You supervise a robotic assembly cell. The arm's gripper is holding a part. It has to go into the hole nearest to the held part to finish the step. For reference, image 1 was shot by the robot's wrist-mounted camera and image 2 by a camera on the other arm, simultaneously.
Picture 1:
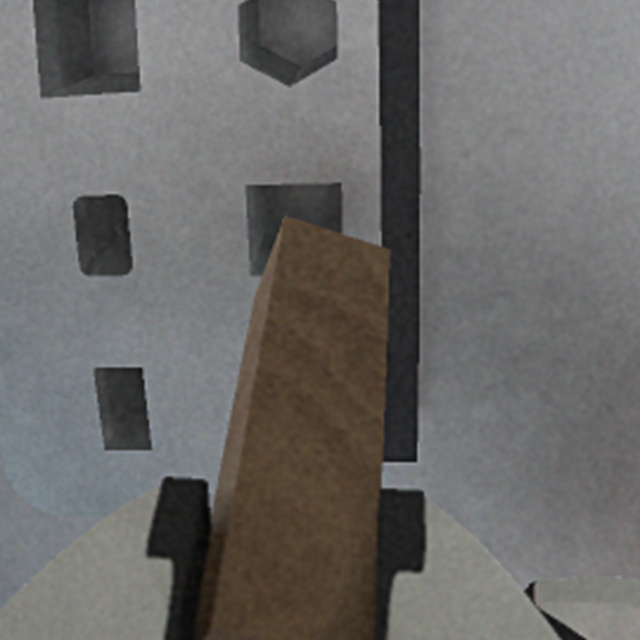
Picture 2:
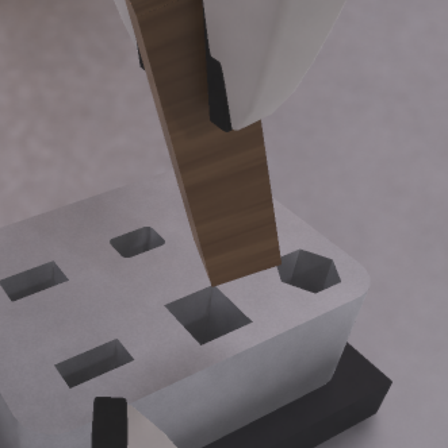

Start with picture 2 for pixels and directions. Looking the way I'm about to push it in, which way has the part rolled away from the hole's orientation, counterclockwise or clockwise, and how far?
Clockwise, 21°.

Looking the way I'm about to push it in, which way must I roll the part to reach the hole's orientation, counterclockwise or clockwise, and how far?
Counterclockwise, 21°.

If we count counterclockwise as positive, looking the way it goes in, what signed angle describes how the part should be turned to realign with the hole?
21°

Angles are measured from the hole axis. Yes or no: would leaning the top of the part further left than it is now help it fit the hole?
no

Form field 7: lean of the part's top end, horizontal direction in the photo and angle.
Left, 15°

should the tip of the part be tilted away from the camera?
no

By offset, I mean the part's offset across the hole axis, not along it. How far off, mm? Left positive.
-4.3 mm

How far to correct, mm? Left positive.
4.3 mm

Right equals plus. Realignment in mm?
-4.3 mm

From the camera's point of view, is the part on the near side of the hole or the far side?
The near side.

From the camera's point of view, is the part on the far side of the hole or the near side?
The near side

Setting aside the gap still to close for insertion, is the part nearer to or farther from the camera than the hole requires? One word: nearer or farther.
nearer

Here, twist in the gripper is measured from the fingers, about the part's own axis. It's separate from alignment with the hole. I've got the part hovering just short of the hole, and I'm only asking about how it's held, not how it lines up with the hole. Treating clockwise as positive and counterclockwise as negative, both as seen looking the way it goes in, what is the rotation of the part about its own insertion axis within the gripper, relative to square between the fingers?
18°

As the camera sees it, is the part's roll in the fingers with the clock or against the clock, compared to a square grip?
with the clock
